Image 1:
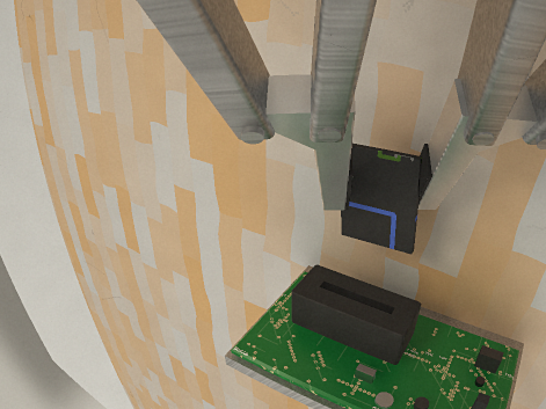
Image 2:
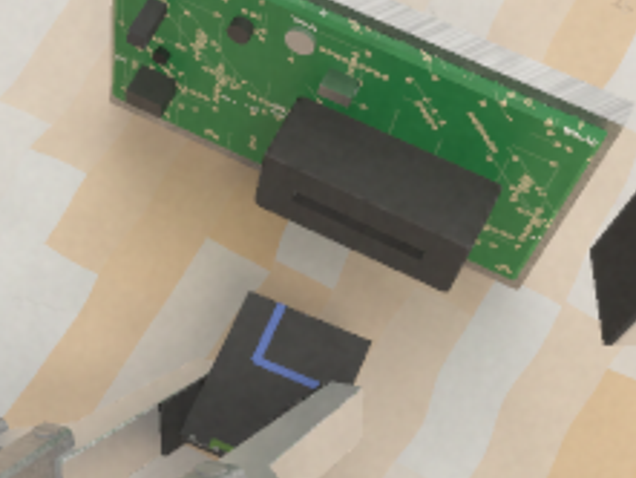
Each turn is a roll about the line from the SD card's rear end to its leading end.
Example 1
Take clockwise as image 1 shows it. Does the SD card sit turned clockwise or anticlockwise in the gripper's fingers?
Clockwise
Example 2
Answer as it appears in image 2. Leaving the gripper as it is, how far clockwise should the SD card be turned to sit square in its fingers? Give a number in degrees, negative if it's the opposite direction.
-29
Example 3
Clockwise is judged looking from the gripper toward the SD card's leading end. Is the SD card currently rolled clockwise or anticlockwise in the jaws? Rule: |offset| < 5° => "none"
Clockwise
